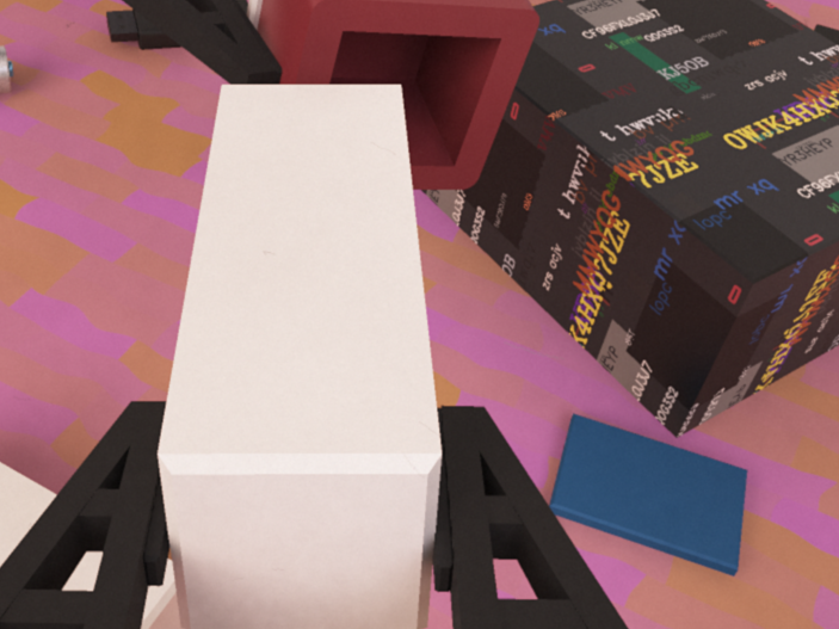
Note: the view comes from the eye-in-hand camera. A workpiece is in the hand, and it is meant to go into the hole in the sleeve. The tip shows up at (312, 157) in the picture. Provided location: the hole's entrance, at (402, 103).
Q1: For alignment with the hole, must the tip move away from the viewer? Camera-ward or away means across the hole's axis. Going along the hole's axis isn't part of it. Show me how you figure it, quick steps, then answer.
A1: Tip at (312, 157), hole at (402, 103)
Gap along the axis ≈ 11.6 mm
Pushed straight in, it lands at (295, 107)
Its miss has a component of 36.1 px toward the viewer
Scale that way ≈ 5.06 px/mm
Offset = 36.1 / 5.06 = 7.1 mm
Final answer: Yes

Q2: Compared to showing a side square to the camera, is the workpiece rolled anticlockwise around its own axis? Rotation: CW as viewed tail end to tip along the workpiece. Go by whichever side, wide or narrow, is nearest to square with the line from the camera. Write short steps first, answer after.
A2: Across its tip, its midline runs from (236, 157) to (389, 157)
Square to the camera, that would run from (235, 155) to (388, 159)
So it's rolled about 2° anticlockwise
Final answer: Yes

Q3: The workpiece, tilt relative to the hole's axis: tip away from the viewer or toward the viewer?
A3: Away

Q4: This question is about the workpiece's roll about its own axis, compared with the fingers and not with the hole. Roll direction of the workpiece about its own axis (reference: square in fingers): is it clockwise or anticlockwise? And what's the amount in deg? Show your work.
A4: Across its tip, its midline runs from (236, 157) to (389, 157)
Square in the fingers, that would run from (236, 157) to (389, 157)
So it's rolled about 0°
Final answer: 0°

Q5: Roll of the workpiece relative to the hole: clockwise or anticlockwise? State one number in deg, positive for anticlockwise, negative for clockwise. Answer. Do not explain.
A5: 11

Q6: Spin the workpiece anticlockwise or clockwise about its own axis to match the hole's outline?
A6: Clockwise

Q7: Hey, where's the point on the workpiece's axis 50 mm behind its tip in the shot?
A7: (306, 400)

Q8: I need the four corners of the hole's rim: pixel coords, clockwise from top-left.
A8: (342, 30), (501, 38), (454, 166), (309, 164)

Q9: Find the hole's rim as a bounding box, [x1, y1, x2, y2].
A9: [309, 30, 501, 166]

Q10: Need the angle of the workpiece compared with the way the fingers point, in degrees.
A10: 1°

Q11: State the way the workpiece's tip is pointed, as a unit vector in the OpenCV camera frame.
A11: [0.00, -0.59, 0.81]

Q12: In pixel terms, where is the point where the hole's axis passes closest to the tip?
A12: (424, 152)
